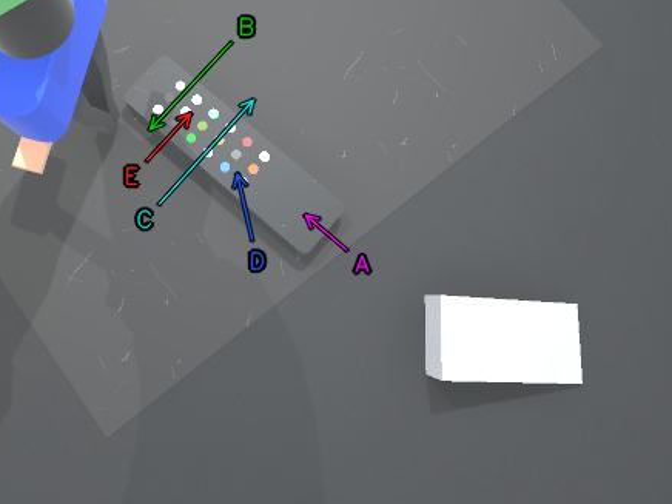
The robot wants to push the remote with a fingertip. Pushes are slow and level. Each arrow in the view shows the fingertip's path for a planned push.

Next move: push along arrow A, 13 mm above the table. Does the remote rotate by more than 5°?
No
